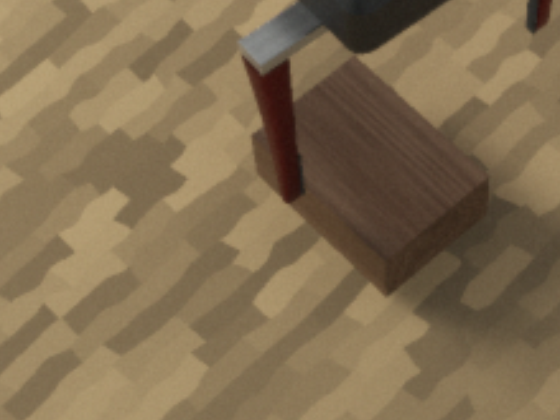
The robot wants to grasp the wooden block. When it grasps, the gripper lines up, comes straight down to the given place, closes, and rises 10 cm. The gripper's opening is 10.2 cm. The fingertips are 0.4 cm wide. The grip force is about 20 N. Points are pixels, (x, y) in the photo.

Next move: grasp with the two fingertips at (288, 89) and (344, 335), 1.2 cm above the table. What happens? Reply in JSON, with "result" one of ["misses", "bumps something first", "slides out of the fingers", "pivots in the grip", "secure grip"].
{"result": "slides out of the fingers"}
